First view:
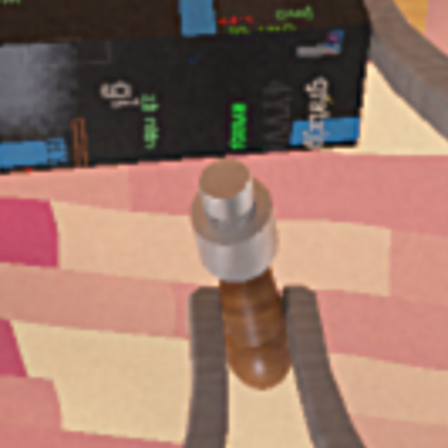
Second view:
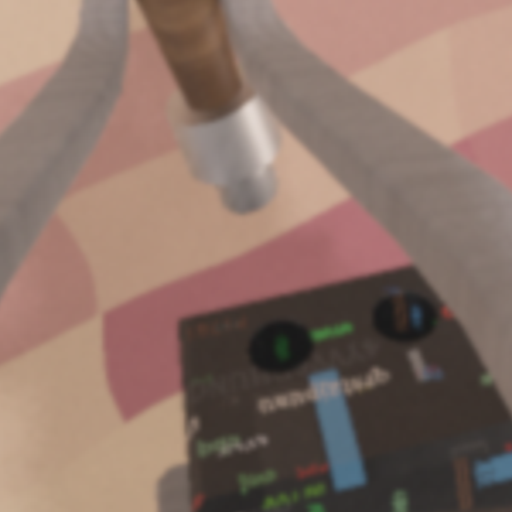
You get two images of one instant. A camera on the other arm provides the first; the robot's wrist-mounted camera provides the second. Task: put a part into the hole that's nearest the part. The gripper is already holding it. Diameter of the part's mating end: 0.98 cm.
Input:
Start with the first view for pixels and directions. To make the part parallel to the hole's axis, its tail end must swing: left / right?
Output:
left
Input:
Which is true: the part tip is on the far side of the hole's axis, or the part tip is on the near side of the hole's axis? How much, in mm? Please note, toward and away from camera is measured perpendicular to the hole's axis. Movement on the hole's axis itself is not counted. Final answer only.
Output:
near side, 0.8 mm
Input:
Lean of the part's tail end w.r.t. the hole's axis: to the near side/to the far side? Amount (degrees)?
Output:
far side, 1 degree
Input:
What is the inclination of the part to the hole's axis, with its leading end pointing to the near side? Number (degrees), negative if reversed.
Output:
+1
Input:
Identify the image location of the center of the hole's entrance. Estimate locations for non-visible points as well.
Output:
[222, 46]
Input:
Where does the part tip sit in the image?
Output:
[224, 178]
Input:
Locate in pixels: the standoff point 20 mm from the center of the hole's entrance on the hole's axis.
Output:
[221, 132]
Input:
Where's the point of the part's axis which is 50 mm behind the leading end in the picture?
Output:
[258, 338]
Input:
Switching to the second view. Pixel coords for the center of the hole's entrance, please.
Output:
[280, 345]
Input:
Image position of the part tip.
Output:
[250, 193]
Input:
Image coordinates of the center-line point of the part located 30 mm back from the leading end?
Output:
[191, 30]
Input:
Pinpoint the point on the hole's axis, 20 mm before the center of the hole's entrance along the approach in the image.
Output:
[263, 244]
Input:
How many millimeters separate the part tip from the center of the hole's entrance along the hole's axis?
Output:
30.6 mm
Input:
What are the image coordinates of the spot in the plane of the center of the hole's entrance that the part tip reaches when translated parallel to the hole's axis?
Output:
[278, 350]
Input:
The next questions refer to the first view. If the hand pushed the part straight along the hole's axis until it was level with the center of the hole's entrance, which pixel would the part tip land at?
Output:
[226, 49]
